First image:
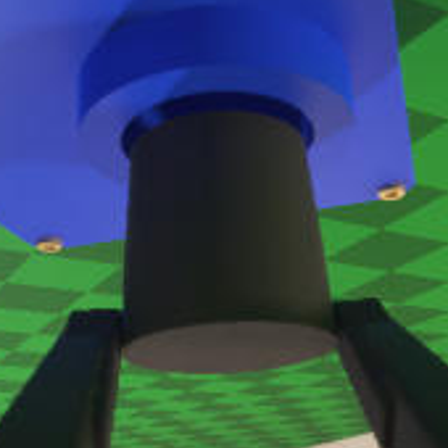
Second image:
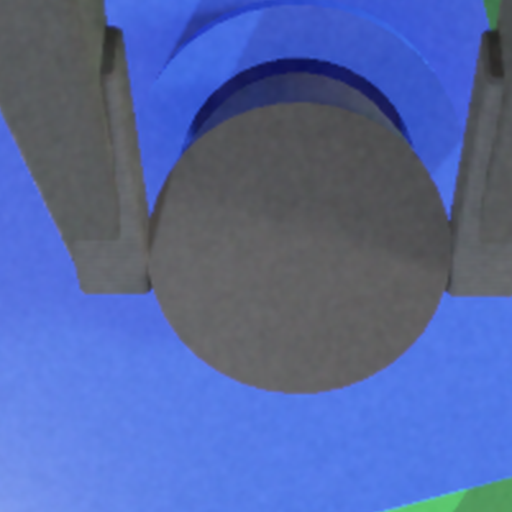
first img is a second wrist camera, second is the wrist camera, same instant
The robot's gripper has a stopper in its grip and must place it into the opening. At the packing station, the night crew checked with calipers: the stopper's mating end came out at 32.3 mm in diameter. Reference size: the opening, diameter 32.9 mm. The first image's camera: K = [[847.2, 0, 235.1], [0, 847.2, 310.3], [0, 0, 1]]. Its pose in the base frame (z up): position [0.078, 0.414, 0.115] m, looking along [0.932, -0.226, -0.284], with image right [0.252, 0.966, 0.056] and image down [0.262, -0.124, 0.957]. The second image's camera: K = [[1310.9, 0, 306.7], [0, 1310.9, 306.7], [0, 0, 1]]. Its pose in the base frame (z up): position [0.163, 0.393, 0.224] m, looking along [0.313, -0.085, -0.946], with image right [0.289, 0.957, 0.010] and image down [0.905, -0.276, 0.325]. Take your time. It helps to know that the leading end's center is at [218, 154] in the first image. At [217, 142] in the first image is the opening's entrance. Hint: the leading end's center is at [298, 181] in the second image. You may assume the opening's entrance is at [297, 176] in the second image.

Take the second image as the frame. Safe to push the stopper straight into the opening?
Yes. It's lined up and straight, so slide it straight in.
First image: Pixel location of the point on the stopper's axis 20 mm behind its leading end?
[224, 266]
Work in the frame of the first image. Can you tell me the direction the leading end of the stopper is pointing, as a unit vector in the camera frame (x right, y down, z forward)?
[-0.06, -0.96, 0.28]
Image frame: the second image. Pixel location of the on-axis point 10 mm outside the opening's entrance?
[298, 194]
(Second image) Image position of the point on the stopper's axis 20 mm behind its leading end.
[298, 220]
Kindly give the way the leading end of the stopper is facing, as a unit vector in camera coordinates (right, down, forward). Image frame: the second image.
[-0.01, -0.33, 0.94]
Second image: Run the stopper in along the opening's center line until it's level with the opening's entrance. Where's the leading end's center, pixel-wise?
[297, 177]
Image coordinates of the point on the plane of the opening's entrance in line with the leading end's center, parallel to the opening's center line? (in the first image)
[217, 142]
